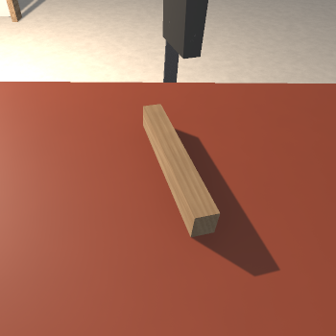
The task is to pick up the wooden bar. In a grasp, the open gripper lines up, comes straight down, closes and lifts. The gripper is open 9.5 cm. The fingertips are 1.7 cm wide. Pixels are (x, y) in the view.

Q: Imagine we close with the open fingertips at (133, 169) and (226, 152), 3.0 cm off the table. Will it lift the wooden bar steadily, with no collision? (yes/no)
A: no
